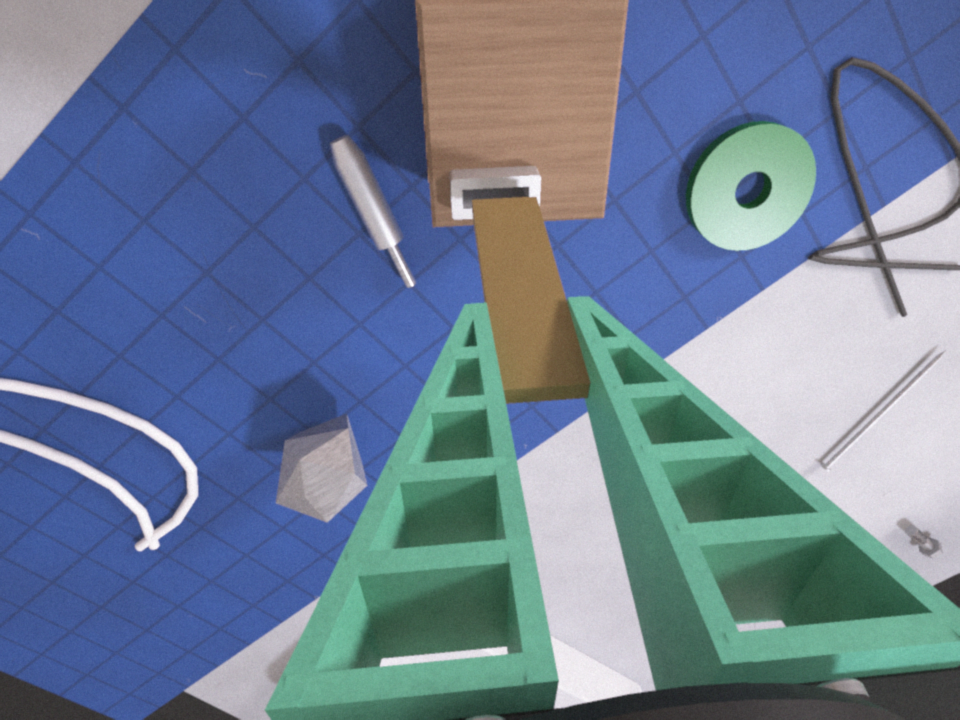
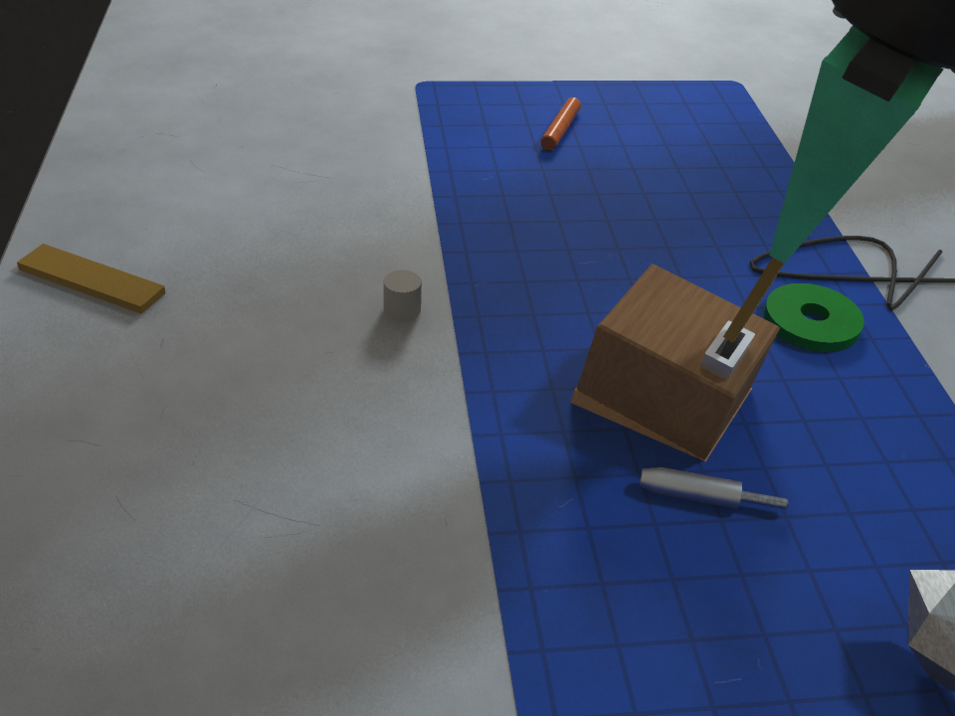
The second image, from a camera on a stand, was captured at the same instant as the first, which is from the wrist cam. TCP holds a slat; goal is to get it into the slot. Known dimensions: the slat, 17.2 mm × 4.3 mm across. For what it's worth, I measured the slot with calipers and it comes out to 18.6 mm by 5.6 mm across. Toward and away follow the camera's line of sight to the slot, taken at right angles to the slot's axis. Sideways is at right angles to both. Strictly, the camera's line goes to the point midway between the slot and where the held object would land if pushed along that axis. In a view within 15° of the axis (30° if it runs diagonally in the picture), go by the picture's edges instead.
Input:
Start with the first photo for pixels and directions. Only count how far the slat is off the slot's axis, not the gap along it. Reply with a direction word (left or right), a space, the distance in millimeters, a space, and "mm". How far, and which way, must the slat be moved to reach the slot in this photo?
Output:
left 1.6 mm
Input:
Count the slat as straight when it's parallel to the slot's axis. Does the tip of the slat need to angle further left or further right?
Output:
Further left
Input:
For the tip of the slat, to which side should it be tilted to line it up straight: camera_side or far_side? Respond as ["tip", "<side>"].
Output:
["tip", "far_side"]
